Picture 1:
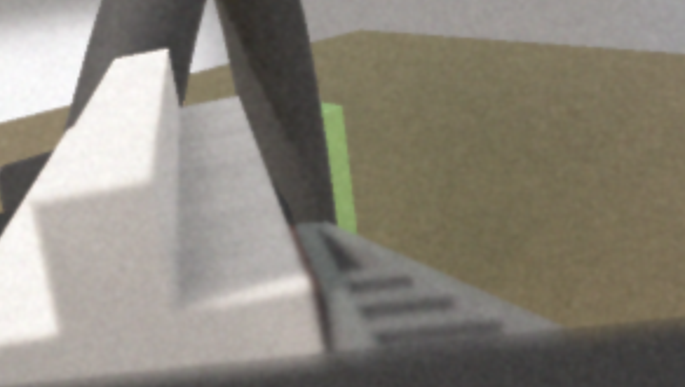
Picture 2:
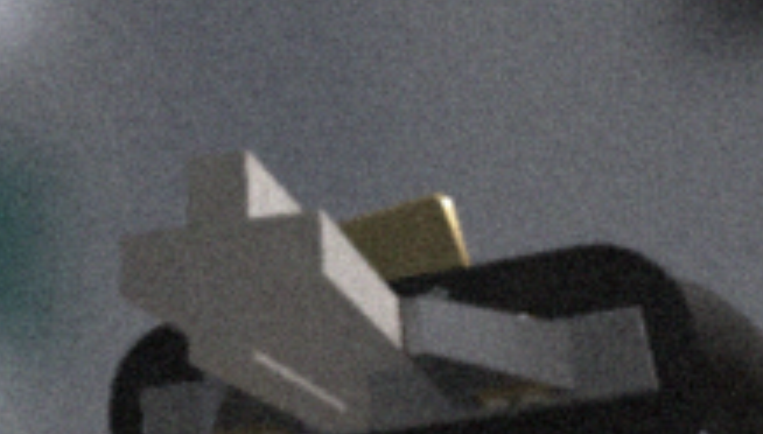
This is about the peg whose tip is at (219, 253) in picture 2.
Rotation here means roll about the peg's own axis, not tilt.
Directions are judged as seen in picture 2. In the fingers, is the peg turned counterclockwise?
No
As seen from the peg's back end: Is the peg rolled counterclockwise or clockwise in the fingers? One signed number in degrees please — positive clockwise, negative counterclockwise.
-4.0
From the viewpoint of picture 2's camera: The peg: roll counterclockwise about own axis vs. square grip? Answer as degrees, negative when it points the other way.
-4.0
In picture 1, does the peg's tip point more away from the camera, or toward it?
Away
